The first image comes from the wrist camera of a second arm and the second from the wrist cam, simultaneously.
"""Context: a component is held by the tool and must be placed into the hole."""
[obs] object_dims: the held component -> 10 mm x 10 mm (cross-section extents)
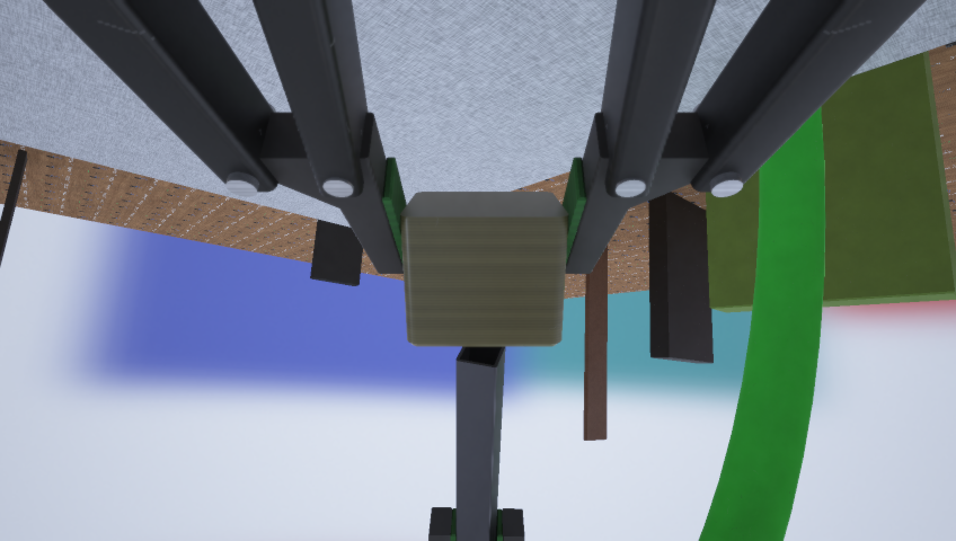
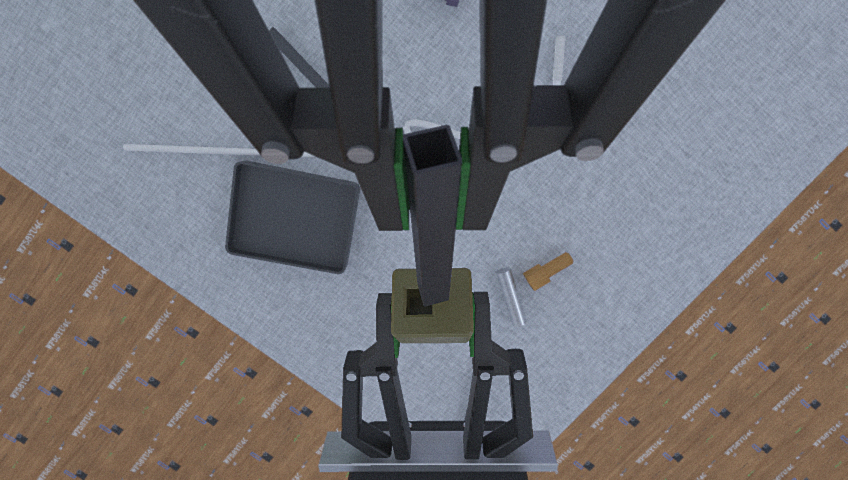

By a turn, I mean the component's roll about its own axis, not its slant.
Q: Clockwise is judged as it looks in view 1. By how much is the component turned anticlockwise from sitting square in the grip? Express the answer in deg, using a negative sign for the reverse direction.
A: -15
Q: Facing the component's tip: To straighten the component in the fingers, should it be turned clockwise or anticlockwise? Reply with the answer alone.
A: Anticlockwise
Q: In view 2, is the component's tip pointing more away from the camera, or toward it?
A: Away
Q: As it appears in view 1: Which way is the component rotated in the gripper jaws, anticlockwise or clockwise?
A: Clockwise
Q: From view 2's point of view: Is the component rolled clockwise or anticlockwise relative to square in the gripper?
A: Anticlockwise
